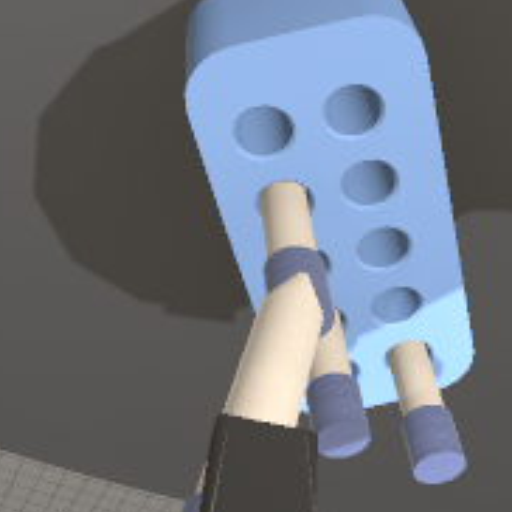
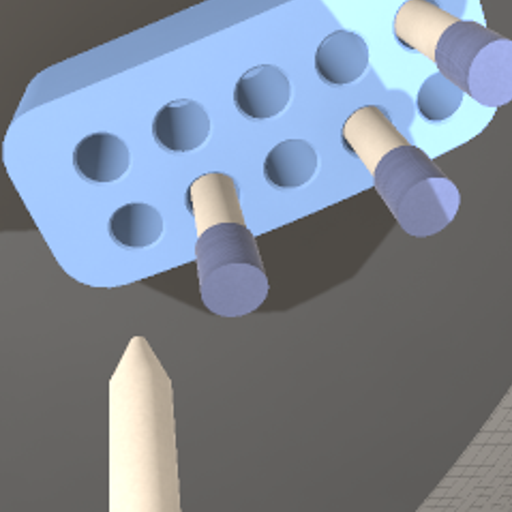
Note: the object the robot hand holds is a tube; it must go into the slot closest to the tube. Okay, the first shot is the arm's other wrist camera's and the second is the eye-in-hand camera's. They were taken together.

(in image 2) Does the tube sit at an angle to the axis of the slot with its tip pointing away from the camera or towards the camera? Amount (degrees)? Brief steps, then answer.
Tip at [138, 340]
20 mm back along its center line: [142, 443]
If it were straight, that would be at [138, 423]
The difference has a component of 24.5 px away from the camera
At about 4.21 px/mm, that's 24.5 / 4.21 = 5.8 mm
Its rear end leans asin(5.8 / 20) = 17° that way, so its tip points towards the camera
=> 17° towards
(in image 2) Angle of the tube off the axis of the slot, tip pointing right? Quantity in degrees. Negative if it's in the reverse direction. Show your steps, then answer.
Tip at [138, 340]
20 mm back along its center line: [142, 443]
If it were straight, that would be at [138, 423]
The difference has a component of 3.7 px right
At about 6.71 px/mm, that's 3.7 / 6.71 = 0.6 mm
Its rear end leans asin(0.6 / 20) = 2° that way, so its tip points left
=> -2
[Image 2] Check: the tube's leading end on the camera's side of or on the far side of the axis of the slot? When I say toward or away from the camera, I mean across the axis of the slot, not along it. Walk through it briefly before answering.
Image 2: tip at [138, 340], slot at [137, 227]
Image 1: tip at [301, 277], slot at [263, 134]
Let g be the gap along the axis, d the offset away from image 2's camera, and s the offset to the right in image 2
s ≈ 0.1 mm
In image 2 it looks 19.9 mm out along the axis: 0.51 g + 0.86 d = 19.9
In image 1 it looks 24.4 mm out along the axis: 0.53 g - 0.23 d + 0.82 s = 24.4
Solving: g = 44.5 mm, d = -3.2 mm
=> camera's side
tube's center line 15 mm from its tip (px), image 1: [283, 338]
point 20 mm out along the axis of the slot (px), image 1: [271, 190]
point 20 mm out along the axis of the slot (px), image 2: [137, 276]
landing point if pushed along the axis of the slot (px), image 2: [137, 215]
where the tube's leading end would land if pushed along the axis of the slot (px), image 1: [279, 136]
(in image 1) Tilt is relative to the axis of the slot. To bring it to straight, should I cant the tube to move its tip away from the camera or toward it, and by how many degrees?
Tip toward the camera, 3°
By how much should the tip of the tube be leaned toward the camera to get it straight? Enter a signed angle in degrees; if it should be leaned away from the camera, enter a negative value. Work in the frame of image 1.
3°
